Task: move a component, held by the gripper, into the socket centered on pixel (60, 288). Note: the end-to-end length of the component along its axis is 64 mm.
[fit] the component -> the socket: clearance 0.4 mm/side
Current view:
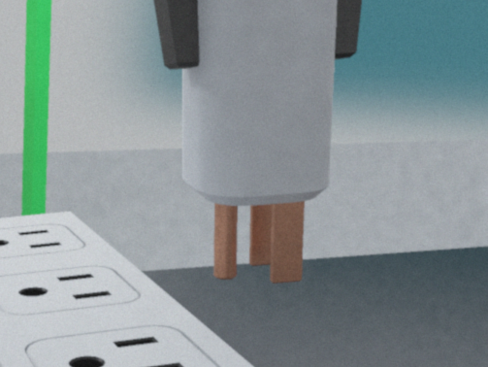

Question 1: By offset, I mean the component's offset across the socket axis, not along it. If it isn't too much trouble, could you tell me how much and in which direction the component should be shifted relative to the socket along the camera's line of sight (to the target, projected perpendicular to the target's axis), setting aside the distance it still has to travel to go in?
8 mm toward the camera
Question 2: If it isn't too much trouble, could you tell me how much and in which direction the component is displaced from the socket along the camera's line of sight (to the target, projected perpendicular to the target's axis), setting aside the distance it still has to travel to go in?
8 mm away from the camera
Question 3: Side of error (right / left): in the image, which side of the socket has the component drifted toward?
Right
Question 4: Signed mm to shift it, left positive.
41 mm
